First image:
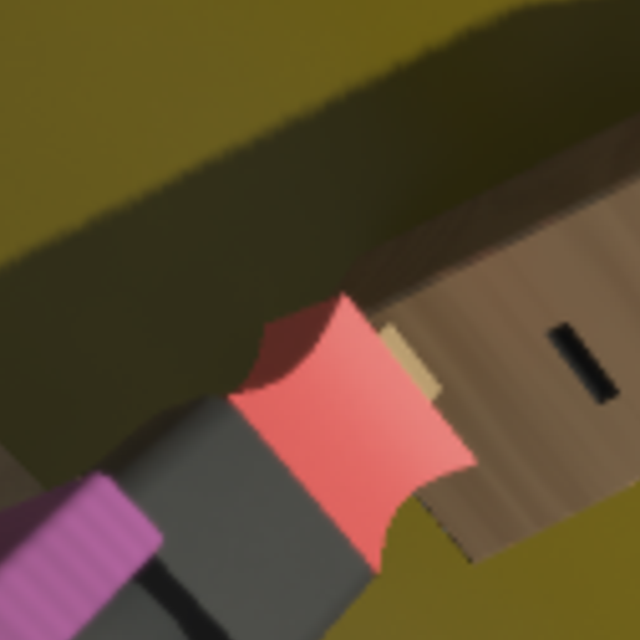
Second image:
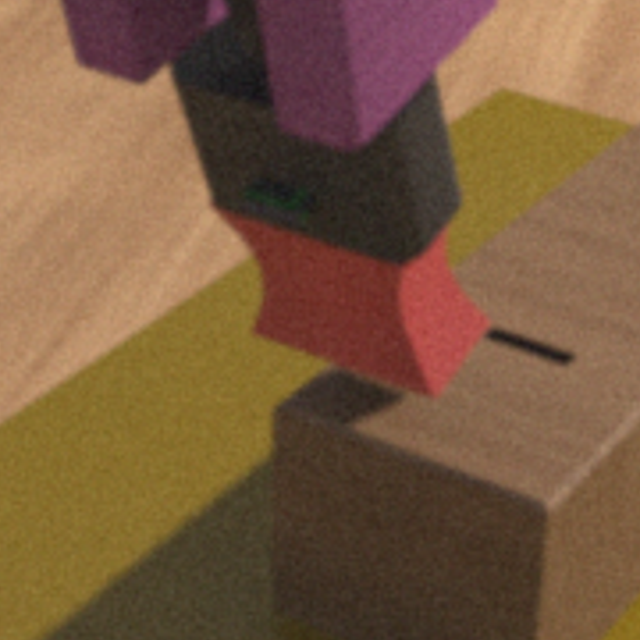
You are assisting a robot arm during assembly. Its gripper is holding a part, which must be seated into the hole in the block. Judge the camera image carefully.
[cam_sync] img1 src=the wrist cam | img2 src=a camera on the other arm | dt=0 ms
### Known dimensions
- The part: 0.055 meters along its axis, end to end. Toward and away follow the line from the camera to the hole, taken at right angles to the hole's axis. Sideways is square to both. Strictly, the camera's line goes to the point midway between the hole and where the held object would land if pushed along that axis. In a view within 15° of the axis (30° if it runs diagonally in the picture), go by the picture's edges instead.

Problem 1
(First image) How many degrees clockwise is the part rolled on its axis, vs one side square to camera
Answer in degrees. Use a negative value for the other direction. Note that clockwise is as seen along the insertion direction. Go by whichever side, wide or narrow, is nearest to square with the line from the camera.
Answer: 18
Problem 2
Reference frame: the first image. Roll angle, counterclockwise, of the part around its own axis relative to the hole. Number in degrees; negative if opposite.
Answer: 0
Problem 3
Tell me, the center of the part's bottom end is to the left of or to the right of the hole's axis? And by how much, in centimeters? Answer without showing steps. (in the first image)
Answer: 1.2 cm left
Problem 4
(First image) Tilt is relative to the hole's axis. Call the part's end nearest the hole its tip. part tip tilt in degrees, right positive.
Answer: 12
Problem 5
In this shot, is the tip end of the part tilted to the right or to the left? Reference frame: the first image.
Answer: It's tilted to the right.
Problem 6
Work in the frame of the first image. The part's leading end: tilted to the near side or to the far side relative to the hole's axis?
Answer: near side
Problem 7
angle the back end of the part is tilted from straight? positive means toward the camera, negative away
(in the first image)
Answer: -16°
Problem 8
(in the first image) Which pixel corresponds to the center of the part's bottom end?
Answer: (410, 358)
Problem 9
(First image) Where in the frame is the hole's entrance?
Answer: (583, 364)
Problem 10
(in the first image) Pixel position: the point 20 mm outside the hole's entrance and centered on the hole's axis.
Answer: (537, 480)
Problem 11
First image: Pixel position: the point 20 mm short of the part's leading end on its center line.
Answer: (257, 508)
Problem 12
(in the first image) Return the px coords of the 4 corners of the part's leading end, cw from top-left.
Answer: (378, 326), (390, 322), (442, 389), (431, 393)
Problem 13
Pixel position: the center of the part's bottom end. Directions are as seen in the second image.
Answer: (381, 373)
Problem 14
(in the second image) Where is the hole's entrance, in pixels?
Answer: (529, 346)
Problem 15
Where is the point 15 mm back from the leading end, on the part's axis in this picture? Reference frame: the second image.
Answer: (345, 240)
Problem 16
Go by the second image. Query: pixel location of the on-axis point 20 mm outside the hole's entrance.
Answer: (546, 122)
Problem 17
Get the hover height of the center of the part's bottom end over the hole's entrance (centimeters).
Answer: 0.0
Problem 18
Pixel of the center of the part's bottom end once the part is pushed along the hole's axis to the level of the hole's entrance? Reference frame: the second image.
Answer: (381, 378)
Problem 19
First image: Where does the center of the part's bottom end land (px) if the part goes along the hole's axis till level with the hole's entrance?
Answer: (412, 356)
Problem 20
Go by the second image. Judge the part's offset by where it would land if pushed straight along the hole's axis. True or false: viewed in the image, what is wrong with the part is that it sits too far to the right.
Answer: False
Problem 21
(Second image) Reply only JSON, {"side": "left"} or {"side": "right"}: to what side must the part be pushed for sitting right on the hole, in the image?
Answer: {"side": "right"}
